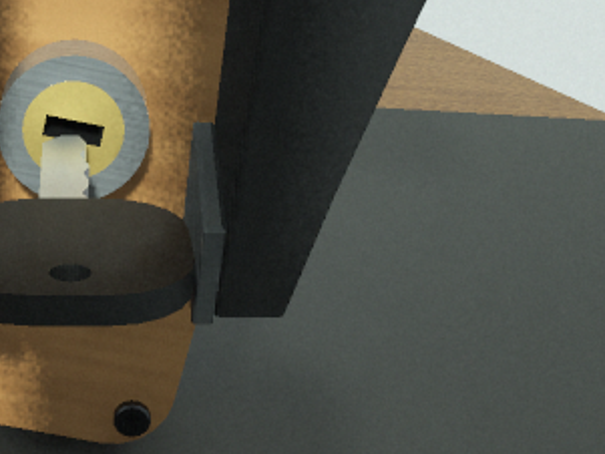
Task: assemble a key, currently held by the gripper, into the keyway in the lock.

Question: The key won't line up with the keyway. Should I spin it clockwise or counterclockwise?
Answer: Spin it 12° clockwise.
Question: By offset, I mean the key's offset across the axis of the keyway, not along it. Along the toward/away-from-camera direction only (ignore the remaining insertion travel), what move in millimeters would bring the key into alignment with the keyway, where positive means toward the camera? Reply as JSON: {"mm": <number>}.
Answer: {"mm": 1.6}
